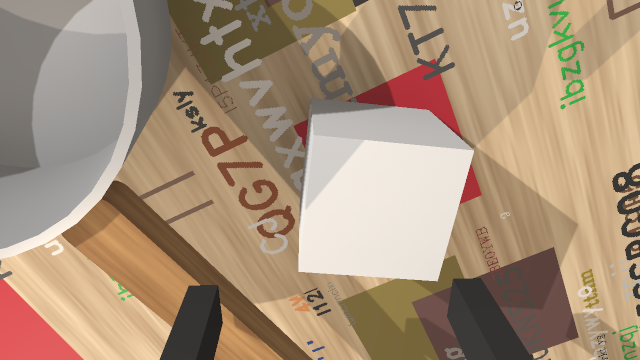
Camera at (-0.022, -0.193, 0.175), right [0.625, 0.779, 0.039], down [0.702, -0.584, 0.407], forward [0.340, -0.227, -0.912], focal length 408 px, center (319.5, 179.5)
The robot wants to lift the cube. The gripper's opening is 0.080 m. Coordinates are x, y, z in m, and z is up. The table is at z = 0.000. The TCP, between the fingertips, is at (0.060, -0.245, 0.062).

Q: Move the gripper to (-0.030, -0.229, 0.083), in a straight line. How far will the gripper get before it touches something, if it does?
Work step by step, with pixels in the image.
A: Path of the gripper's tip: (336, 299) to (149, 77)
Height above the table: 0.062 m to 0.083 m
Nothing is in the way.
Answer: All the way

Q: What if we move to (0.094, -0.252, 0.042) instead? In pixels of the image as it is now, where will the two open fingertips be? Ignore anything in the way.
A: (274, 325) and (460, 320)

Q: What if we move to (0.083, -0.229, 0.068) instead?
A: (301, 330) and (529, 323)

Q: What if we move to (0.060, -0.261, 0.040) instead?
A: (203, 284) and (399, 279)

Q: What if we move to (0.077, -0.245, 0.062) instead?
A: (254, 331) and (473, 324)

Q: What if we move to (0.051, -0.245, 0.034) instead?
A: (218, 241) and (415, 237)

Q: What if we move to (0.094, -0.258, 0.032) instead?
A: (265, 316) and (441, 311)

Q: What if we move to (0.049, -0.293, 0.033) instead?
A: (135, 298) and (321, 293)

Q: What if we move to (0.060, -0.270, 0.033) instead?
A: (192, 284) and (378, 280)
